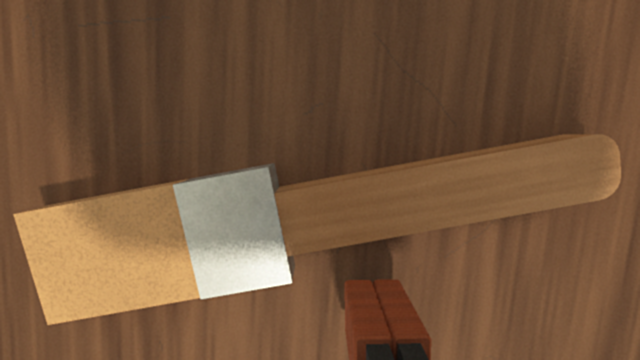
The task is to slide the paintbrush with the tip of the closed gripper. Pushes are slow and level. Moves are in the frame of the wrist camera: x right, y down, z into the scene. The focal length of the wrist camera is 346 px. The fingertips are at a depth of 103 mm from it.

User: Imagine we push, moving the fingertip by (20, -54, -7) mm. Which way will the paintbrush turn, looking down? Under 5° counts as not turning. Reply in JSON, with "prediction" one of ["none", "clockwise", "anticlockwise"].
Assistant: {"prediction": "anticlockwise"}

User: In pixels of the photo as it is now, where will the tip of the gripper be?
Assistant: (448, 120)

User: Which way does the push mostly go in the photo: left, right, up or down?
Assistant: up

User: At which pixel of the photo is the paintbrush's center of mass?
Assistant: (286, 219)
